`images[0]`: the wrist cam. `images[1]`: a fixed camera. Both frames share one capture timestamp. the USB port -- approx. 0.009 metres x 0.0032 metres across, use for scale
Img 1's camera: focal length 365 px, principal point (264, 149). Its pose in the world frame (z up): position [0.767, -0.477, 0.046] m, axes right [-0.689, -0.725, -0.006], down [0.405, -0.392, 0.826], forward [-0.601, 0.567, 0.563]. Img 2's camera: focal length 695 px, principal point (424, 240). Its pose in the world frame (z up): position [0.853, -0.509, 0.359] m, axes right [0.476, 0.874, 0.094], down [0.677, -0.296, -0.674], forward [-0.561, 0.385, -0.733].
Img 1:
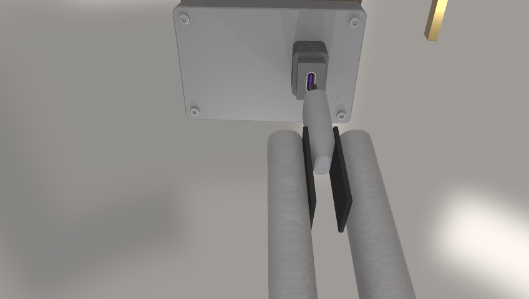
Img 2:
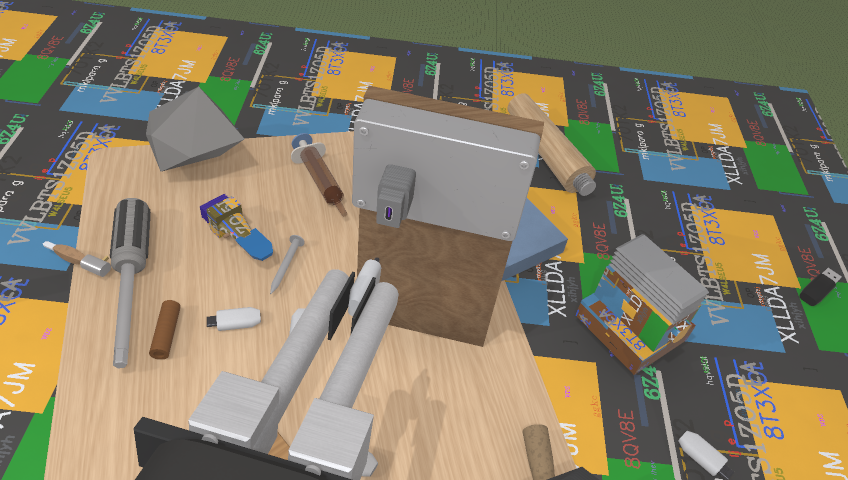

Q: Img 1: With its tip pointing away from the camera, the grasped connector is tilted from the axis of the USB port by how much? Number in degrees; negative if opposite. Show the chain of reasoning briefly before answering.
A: If it were straight, the grasped connector would be seen about 26° from end-on
It's seen about 40° from end-on
Its rear end leans 40 - 26 = 14° away from the camera, so its tip points toward the camera
Final answer: -14
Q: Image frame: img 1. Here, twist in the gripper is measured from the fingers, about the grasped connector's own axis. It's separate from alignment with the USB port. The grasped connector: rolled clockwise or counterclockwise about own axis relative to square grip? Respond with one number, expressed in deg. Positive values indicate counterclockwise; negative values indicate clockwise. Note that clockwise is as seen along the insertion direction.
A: 0
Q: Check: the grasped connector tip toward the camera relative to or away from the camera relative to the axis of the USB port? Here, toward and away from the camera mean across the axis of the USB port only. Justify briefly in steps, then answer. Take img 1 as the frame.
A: Img 1: tip at (312, 92), USB port at (310, 82)
Img 2: tip at (376, 264), USB port at (388, 213)
Let g be the gap along the axis, d the offset away from img 1's camera, and s the offset to the right in img 1
s ≈ 0.3 mm
In img 1 it looks 3.8 mm out along the axis: 0.41 g + 0.91 d = 3.8
In img 2 it looks 24.7 mm out along the axis: 0.72 g - 0.64 d + 0.26 s = 24.7
Solving: g = 27.1 mm, d = -8.0 mm
Final answer: Toward
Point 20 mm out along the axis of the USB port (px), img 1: (313, 102)
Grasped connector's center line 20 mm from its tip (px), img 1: (317, 130)
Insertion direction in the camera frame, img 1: [0.05, -0.56, 0.83]
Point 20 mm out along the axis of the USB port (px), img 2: (378, 242)
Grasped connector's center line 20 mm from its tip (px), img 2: (364, 288)
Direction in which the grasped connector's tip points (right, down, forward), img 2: [0.22, -0.52, 0.83]
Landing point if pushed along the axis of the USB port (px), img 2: (390, 224)
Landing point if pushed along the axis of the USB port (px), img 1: (308, 65)
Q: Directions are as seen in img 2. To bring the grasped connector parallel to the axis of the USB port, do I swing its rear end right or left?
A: Right
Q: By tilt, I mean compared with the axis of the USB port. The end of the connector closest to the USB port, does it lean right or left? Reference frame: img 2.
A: It leans right.
